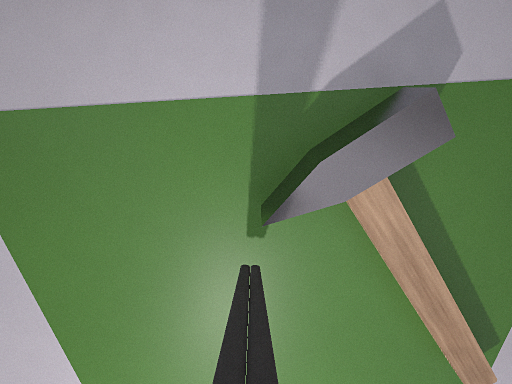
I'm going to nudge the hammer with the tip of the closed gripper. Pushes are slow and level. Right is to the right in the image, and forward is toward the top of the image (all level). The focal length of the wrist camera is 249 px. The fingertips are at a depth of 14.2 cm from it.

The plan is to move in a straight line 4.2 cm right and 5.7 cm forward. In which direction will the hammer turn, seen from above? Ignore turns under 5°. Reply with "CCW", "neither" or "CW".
CW

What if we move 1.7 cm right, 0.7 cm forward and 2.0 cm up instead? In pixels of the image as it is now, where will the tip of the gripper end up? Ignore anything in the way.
[283, 294]
